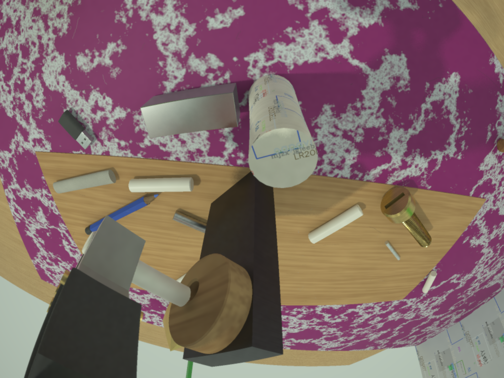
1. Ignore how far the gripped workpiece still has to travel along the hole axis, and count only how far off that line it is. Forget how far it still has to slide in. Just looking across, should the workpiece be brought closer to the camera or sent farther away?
farther away
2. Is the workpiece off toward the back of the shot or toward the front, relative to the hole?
Toward the front
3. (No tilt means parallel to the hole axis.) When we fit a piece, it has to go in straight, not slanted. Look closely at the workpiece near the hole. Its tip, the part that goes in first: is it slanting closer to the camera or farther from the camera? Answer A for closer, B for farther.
B
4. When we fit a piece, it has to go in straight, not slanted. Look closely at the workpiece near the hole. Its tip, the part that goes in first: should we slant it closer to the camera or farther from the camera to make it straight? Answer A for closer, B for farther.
A
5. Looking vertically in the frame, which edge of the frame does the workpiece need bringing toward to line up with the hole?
The top edge
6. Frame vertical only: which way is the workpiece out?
Toward the bottom
